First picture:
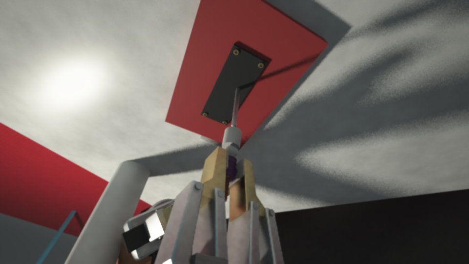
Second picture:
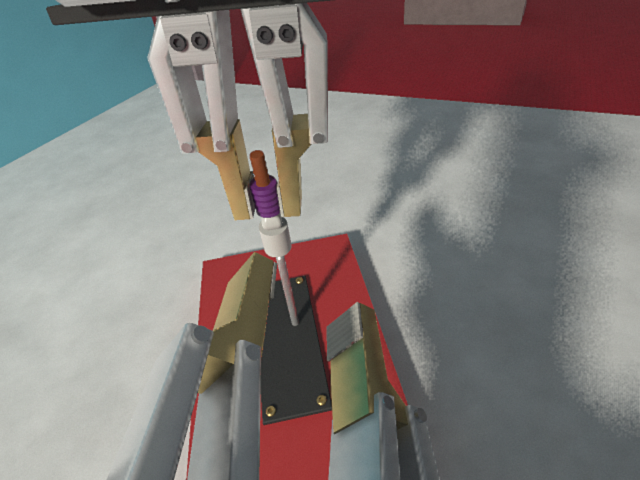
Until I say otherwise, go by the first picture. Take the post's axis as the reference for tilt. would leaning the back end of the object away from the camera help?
no
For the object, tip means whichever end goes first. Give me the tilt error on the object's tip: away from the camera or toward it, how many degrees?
Toward the camera, 5.6°
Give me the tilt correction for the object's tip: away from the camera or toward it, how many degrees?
Away from the camera, 5.6°
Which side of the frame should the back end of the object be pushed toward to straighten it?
Right
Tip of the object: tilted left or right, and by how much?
Right by 1.9°
